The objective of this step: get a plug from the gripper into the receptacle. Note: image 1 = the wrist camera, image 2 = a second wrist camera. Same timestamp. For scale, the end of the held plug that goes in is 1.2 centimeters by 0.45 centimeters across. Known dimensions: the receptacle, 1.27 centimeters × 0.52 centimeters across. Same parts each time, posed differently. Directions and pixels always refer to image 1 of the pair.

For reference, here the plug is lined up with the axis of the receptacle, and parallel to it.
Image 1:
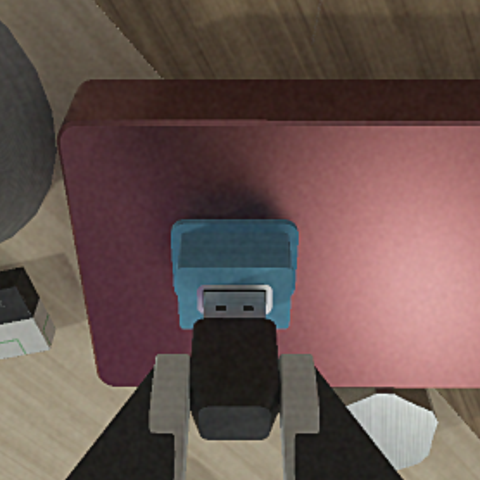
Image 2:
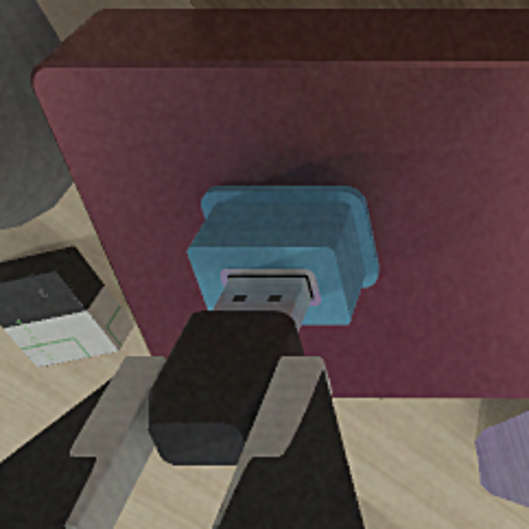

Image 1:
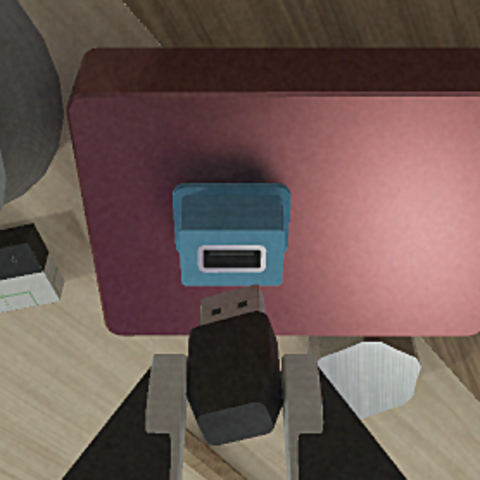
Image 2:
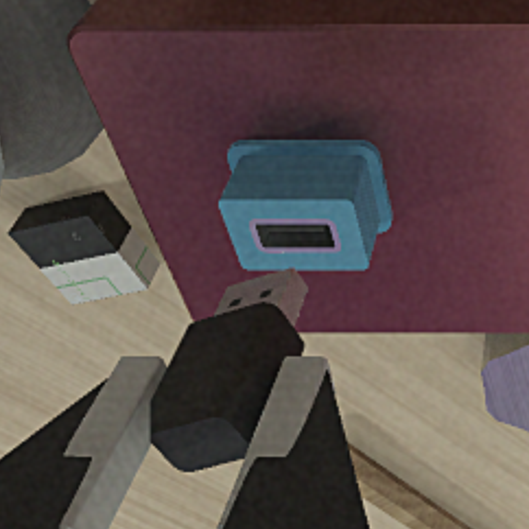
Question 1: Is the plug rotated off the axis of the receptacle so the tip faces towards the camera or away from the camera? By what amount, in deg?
4° away
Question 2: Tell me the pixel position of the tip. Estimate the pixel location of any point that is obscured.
(232, 299)
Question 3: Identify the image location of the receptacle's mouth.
(231, 258)
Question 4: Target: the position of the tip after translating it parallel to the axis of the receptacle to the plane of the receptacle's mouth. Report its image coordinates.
(232, 248)
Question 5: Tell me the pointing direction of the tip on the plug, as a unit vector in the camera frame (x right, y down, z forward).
[-0.02, -0.68, 0.73]
